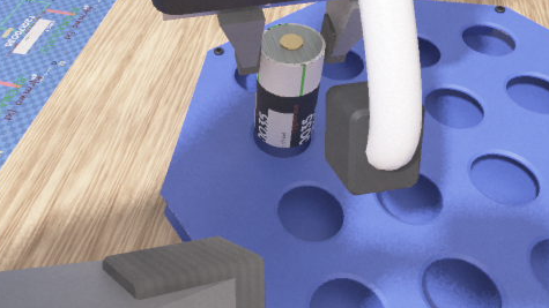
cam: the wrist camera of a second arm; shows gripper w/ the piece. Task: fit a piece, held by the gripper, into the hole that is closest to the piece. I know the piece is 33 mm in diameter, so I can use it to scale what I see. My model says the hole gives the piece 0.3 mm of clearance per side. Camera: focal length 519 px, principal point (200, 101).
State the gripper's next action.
It's lined up and straight, so push it straight in.
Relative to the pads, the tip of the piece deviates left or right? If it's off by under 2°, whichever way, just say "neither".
neither
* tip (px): (283, 125)
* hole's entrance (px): (282, 133)
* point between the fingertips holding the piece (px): (289, 58)
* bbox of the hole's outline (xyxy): [253, 112, 311, 156]
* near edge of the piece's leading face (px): (281, 147)
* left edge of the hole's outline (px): (253, 130)
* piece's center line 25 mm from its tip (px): (286, 95)
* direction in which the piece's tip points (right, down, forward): [0.05, 0.70, 0.72]
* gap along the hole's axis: 7 mm
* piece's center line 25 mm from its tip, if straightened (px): (286, 95)
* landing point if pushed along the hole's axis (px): (282, 133)
